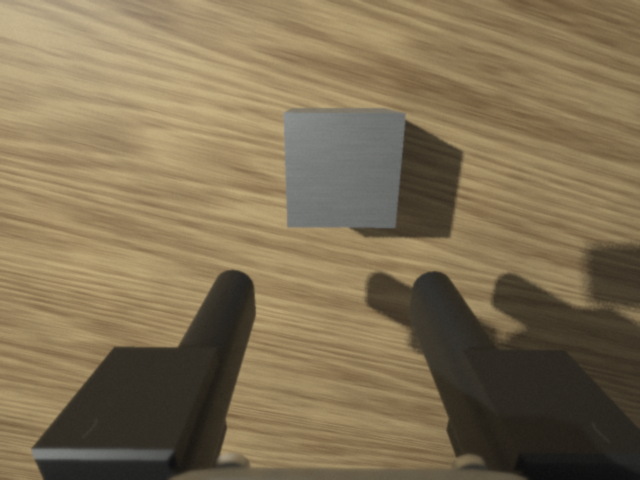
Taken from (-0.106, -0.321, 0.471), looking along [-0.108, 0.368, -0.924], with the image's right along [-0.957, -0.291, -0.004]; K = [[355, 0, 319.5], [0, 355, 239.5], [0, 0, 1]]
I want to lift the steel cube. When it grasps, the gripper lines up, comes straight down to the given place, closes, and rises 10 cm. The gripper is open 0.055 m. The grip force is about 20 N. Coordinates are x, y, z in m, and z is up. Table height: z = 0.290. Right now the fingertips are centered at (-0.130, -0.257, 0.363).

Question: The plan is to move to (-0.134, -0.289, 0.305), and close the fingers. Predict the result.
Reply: A finger hits the steel cube on the way in.

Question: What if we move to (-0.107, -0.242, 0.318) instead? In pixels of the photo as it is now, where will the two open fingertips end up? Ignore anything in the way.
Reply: (216, 262) and (331, 263)

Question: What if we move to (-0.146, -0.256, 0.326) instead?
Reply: (303, 267) and (424, 268)
